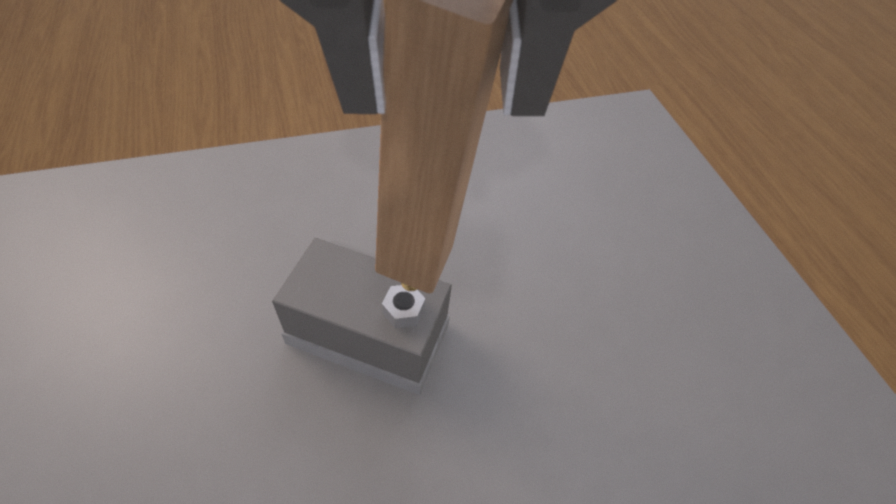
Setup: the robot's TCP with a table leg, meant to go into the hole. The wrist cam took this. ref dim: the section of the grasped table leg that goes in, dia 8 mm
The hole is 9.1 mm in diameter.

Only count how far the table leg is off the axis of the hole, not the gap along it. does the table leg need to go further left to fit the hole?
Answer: yes
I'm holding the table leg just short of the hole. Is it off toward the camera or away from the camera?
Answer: It's off away from the camera.
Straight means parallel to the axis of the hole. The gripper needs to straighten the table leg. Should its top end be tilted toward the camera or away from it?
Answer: away
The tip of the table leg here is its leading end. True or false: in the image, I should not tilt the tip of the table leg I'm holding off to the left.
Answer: True
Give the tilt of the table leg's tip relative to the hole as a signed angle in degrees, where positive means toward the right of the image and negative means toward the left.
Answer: -3°
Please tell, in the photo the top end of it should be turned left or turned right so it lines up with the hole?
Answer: left
